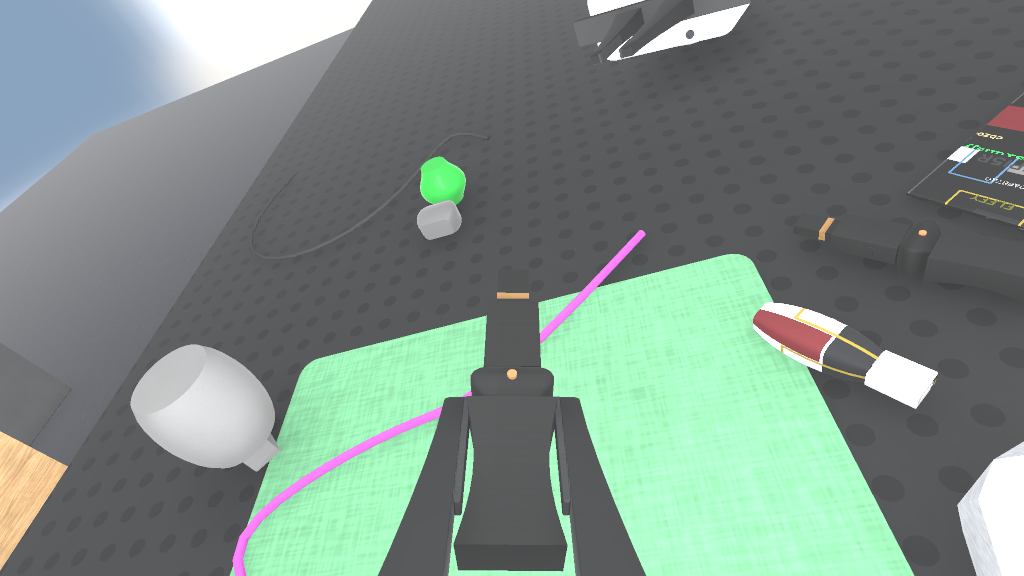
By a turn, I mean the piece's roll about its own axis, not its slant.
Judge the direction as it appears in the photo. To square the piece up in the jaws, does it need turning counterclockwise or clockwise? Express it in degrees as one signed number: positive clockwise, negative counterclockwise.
0

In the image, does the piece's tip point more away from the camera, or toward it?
Away
